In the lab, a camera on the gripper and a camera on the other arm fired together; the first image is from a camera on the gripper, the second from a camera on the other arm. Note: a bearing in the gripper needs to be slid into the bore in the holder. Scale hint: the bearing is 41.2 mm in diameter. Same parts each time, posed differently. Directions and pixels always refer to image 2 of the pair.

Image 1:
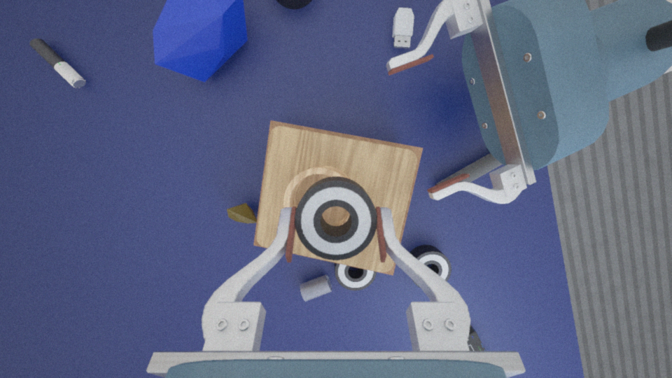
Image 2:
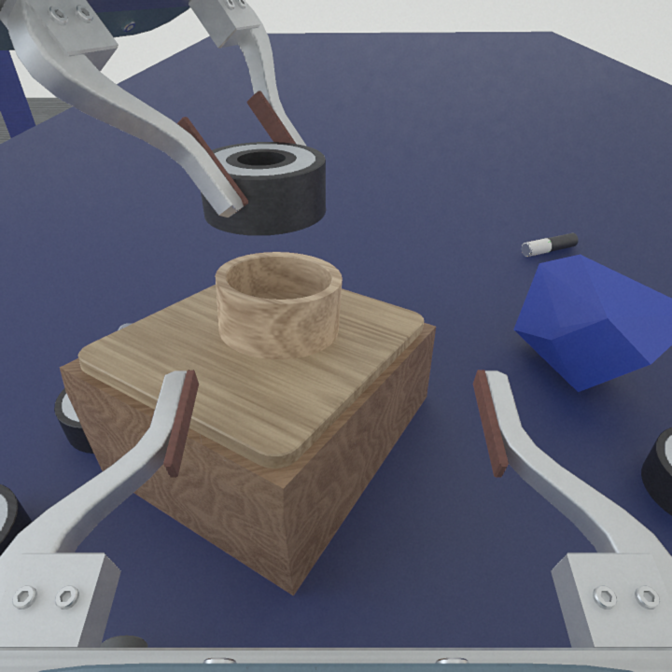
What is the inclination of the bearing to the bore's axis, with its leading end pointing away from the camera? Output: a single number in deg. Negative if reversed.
4

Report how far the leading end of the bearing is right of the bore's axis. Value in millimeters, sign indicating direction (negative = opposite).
-5

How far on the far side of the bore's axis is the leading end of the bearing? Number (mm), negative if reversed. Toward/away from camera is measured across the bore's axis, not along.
-14
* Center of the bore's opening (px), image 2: [279, 275]
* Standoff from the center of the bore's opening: 30 mm

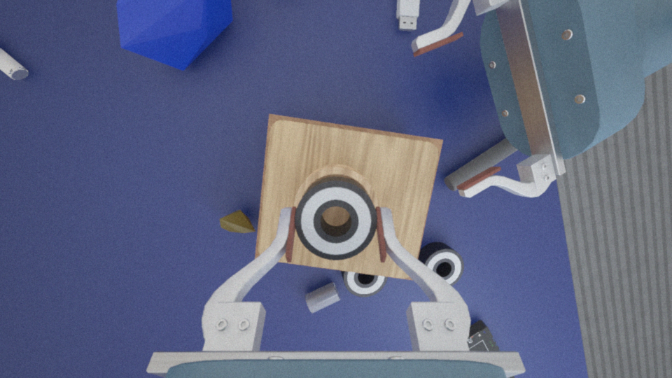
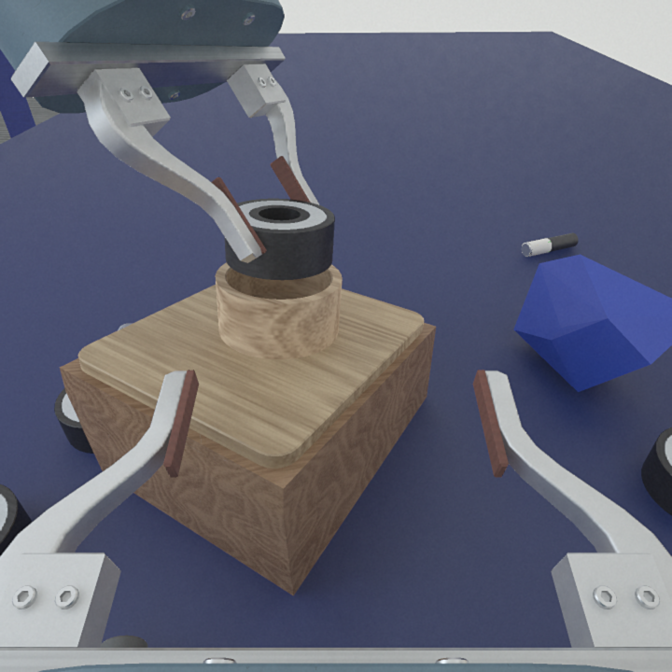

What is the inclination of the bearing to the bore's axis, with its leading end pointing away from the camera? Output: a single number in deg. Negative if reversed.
0

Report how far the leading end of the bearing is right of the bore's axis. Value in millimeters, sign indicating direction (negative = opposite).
0

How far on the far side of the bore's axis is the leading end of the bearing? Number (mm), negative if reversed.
0
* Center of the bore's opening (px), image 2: [279, 275]
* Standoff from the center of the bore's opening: 7 mm

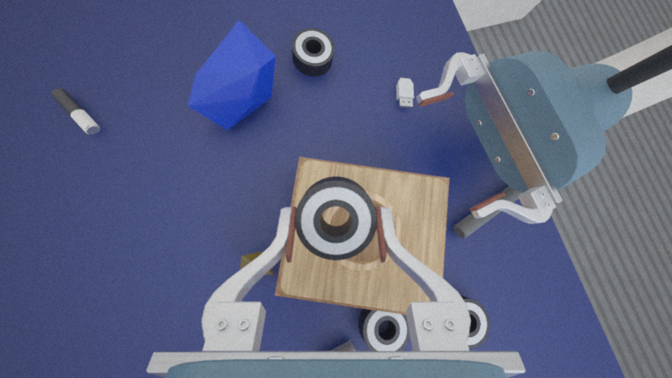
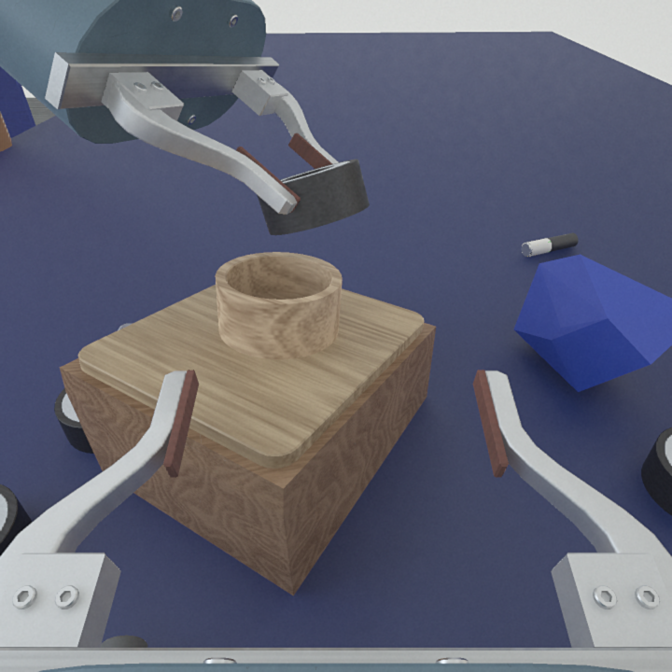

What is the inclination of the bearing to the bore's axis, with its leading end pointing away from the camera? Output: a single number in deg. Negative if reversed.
-10

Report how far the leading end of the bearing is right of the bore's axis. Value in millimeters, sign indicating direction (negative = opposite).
15

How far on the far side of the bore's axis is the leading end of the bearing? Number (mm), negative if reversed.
11
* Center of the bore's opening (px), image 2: [279, 275]
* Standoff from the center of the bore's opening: 20 mm

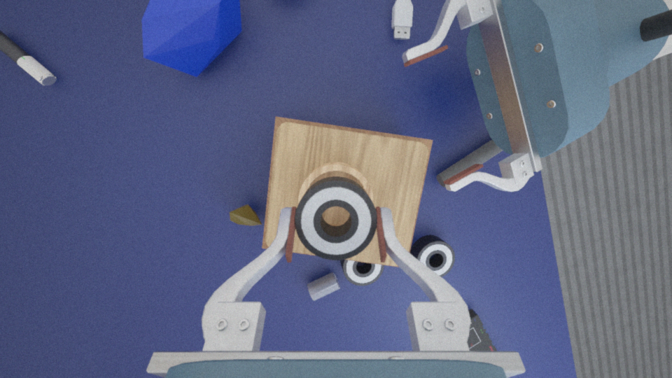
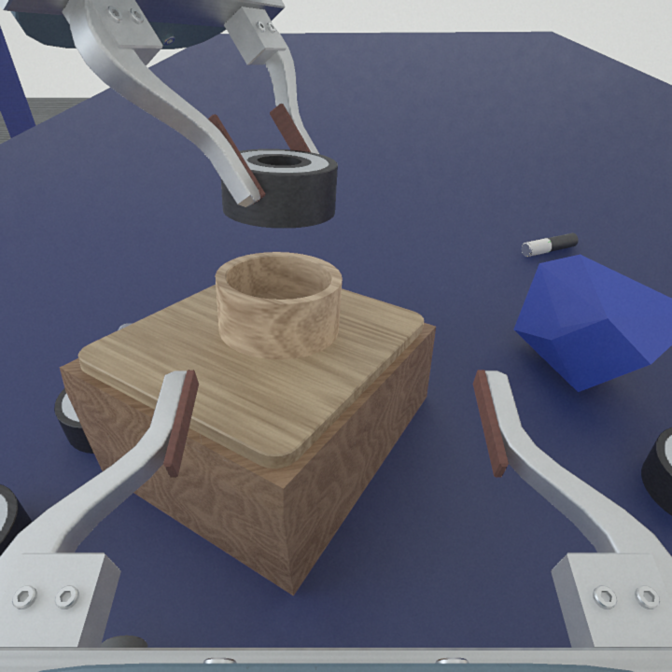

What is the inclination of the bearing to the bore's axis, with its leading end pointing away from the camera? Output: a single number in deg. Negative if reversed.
0

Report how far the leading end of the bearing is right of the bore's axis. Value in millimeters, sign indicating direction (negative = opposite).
0

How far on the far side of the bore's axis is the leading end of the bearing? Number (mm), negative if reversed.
0
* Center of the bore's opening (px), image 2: [279, 275]
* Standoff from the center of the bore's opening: 26 mm

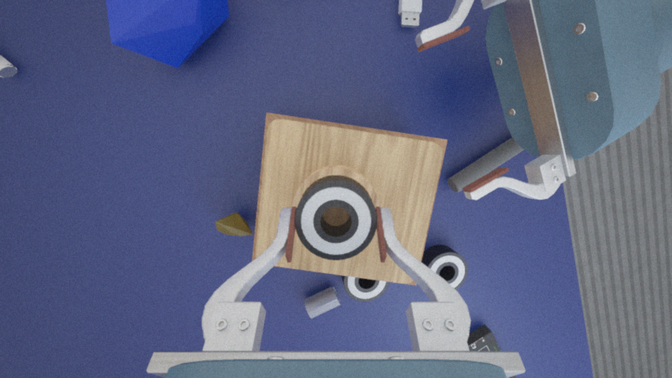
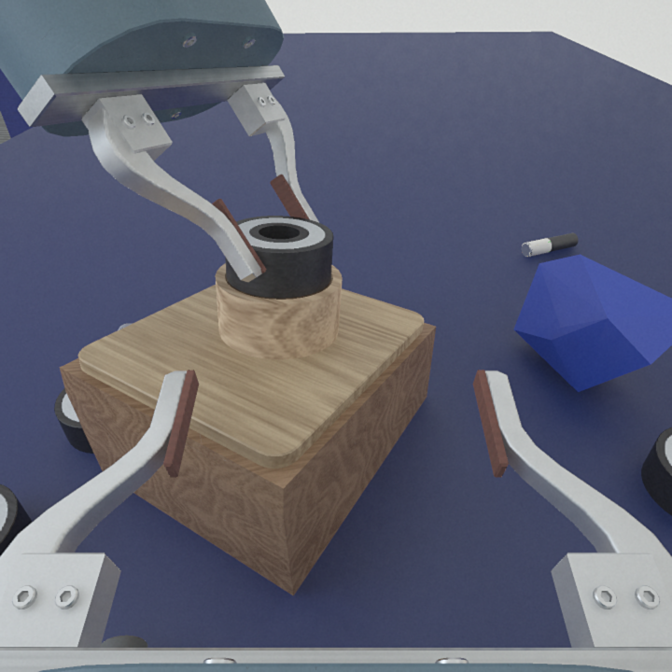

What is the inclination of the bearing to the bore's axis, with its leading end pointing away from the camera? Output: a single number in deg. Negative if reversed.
0

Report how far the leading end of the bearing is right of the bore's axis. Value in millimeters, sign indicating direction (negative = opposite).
0

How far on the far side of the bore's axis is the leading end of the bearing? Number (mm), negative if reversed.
0
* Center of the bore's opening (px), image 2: [279, 275]
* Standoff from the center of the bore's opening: 0 mm
